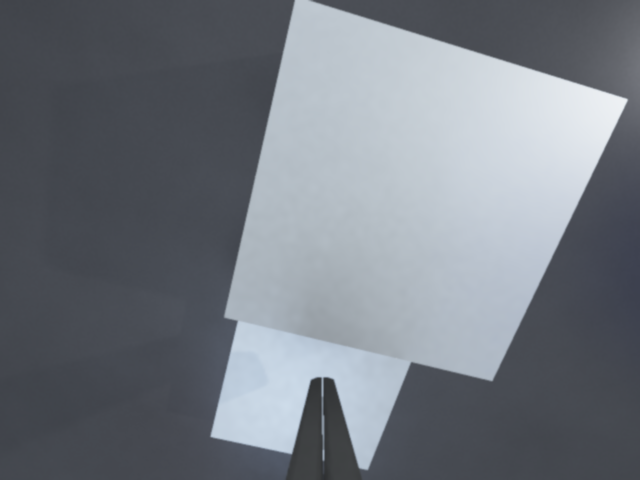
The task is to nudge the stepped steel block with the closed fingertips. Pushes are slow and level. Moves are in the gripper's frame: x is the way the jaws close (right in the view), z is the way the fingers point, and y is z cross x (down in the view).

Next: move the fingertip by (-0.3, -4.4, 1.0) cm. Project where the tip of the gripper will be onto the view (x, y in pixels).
(308, 230)

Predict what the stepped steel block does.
It slides, and turns clockwise by about 15° (seen from above).

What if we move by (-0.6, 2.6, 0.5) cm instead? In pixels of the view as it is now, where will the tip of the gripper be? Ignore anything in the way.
(305, 434)

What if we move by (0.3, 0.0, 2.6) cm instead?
(329, 323)
